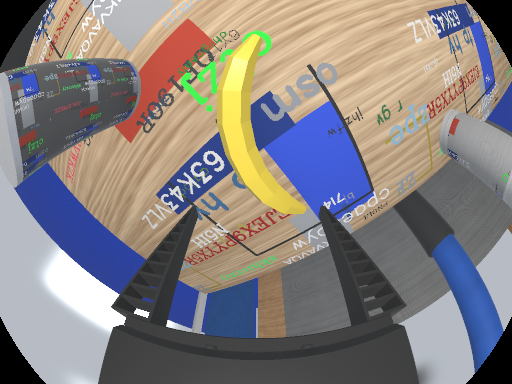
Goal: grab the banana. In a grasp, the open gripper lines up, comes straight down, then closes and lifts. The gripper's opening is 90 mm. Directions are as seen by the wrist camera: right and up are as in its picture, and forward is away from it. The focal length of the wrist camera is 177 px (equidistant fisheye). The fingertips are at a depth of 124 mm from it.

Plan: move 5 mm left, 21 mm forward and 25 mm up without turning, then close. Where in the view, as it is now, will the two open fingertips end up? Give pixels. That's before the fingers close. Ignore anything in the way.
[199, 178] and [305, 177]

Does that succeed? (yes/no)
no

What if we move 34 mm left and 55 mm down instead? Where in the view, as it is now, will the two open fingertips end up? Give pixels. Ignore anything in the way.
[164, 274] and [272, 281]

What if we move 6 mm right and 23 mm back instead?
[193, 215] and [340, 213]

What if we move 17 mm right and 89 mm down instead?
[224, 312] and [327, 308]

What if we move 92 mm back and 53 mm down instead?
[143, 366] and [377, 364]

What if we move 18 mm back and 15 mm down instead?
[189, 237] and [328, 236]

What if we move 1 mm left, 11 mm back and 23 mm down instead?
[191, 245] and [321, 245]

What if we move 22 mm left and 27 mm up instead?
[170, 175] and [290, 173]

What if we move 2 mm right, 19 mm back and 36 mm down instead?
[193, 267] and [328, 265]
